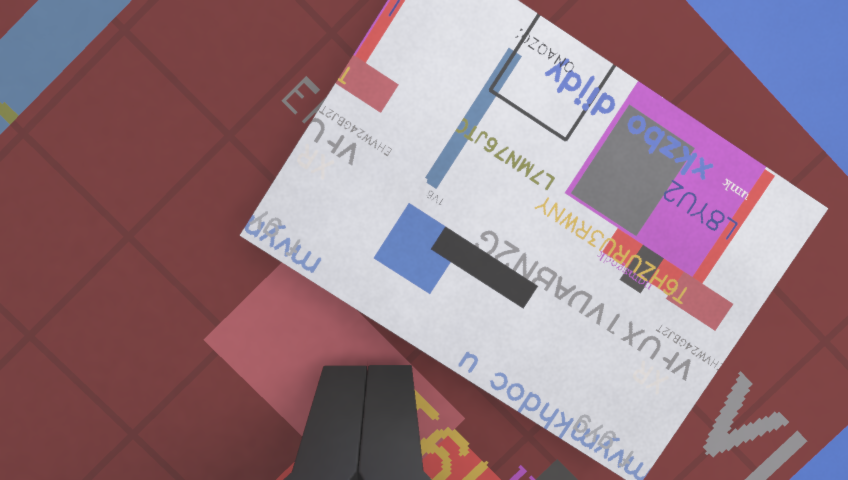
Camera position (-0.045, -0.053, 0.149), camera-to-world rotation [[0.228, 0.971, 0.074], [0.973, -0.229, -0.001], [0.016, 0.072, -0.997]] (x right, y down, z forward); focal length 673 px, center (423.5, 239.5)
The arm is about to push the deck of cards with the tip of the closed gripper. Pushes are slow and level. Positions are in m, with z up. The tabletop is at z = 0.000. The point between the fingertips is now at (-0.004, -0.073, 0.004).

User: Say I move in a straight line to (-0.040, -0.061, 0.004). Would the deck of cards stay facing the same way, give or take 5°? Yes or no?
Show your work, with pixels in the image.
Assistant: The push goes from (368, 396) to (382, 221).
In the image, it goes mostly up.
The center of mass is at (527, 219). Projected to the push's height, it's at (523, 218).
The push's line passes left of the center of mass.
Pushing up, left of the center of mass, turns it clockwise.
Answer: No
